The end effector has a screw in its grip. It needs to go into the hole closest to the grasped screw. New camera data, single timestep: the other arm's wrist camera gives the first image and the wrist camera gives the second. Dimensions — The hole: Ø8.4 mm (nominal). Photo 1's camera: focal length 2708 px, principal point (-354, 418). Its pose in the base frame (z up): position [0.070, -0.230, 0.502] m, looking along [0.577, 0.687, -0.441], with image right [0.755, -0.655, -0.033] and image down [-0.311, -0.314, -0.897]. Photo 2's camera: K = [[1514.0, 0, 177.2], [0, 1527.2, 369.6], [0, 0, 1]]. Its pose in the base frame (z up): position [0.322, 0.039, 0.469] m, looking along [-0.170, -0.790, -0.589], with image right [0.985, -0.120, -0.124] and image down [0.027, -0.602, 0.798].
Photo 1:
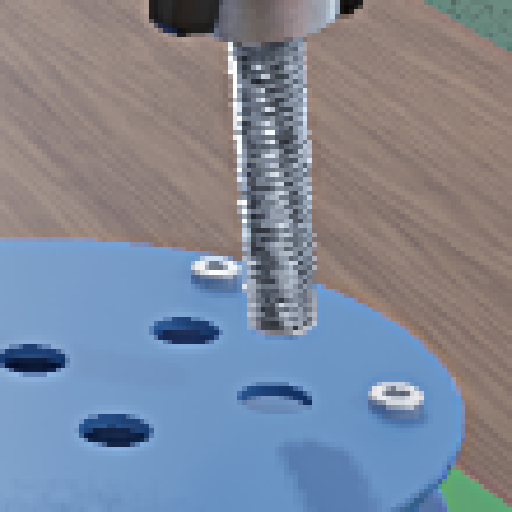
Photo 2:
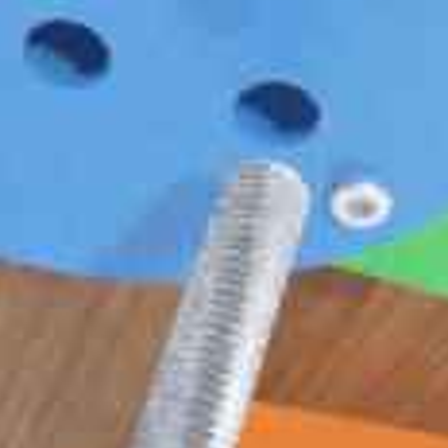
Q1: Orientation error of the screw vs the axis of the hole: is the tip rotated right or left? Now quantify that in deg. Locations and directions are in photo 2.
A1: right, 8°
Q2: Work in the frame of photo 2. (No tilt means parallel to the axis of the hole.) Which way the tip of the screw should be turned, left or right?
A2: It should be turned to the left.
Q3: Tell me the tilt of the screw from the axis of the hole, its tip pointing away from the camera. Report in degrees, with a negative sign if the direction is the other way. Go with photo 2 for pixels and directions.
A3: 1
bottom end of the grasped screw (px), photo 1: (282, 322)
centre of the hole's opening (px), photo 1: (275, 398)
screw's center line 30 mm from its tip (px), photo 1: (269, 81)
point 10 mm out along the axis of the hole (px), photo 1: (281, 319)
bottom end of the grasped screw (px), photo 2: (268, 189)
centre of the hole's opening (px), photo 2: (276, 114)
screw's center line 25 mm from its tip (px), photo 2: (198, 402)
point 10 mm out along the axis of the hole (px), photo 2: (267, 191)
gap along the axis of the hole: 9.7 mm
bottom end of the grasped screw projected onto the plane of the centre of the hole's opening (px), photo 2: (277, 115)
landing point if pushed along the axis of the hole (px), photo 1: (276, 398)
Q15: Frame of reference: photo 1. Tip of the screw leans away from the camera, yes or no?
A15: Yes
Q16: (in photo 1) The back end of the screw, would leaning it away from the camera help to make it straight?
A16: Yes
